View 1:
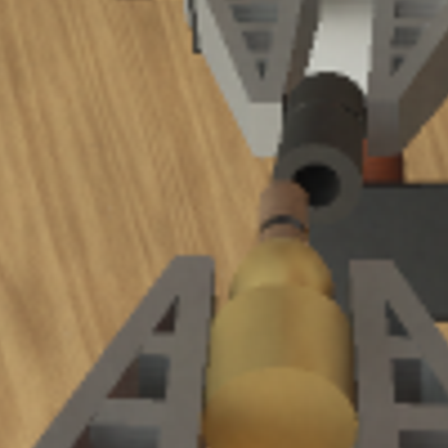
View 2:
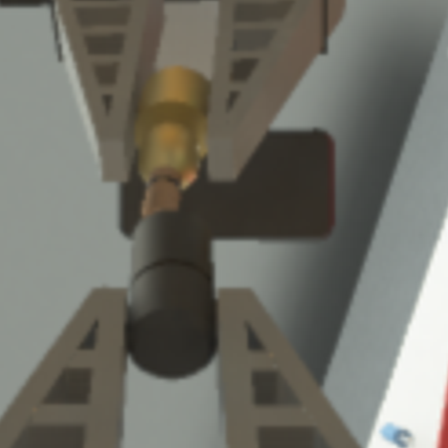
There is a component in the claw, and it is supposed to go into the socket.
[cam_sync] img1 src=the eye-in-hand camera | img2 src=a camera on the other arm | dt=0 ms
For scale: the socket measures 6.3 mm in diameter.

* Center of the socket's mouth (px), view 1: (315, 185)
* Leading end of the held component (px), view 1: (283, 200)
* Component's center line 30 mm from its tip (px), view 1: (280, 369)
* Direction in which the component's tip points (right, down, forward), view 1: [0.02, -0.54, 0.84]
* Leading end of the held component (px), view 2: (158, 221)
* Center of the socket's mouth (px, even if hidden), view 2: (172, 242)
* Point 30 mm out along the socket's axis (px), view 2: (173, 141)
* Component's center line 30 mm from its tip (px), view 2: (175, 122)
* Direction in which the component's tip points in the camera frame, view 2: [-0.08, 0.60, -0.79]
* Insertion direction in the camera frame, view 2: [0.00, 0.55, -0.83]
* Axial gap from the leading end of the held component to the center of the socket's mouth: 15.7 mm
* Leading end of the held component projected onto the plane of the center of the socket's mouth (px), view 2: (157, 279)
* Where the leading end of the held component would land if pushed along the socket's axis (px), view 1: (295, 139)
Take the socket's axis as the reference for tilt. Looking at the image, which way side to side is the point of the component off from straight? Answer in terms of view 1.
Left
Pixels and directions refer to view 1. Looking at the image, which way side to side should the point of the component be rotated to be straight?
Right
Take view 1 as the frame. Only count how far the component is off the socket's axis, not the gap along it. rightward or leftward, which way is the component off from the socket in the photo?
leftward
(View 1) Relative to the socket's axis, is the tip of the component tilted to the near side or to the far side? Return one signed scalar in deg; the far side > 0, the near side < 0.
-2.6
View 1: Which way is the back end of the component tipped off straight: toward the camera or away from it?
The back end is tipped away from the camera.
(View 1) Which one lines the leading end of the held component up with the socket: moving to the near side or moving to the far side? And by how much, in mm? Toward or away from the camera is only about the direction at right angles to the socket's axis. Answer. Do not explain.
Far side, 5.8 mm
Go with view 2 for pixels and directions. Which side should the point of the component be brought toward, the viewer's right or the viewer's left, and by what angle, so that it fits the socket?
The viewer's right, 4.7°
